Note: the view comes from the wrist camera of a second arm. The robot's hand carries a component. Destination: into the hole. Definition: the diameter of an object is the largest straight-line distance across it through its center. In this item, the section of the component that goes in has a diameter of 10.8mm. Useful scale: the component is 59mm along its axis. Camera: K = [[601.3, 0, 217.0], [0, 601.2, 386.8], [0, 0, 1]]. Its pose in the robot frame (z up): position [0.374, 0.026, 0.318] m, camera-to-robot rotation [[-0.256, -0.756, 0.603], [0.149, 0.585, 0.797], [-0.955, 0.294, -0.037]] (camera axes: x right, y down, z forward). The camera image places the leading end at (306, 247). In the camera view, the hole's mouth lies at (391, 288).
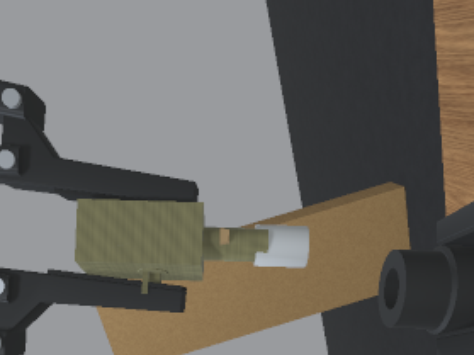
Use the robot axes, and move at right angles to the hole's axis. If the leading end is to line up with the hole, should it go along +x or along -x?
-x
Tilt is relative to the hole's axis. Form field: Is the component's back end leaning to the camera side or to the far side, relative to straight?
The back end leans 4° to the far side.
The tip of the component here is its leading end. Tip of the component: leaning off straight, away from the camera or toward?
Toward
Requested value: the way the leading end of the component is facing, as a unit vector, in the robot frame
[-0.28, 0.17, -0.95]
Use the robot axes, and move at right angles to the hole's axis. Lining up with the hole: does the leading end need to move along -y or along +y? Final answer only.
+y
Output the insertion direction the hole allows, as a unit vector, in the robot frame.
[-0.22, 0.22, -0.95]
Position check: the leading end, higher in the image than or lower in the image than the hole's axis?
higher
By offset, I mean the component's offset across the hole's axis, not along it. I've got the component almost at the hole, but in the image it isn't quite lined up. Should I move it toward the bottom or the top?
bottom
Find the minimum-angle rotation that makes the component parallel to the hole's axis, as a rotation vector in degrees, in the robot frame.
[3, -3, -1]
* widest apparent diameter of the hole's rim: 42 px
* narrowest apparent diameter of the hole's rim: 15 px
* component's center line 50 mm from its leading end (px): (119, 241)
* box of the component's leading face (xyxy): [303, 227, 309, 266]
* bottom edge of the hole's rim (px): (389, 309)
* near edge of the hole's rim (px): (398, 289)
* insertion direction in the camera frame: [1.00, 0.02, 0.07]
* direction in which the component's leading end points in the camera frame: [1.00, 0.03, 0.00]
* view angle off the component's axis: 82°
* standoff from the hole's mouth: 23 mm
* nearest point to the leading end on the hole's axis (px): (306, 286)
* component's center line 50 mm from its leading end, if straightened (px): (117, 240)
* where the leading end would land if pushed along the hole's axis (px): (390, 250)
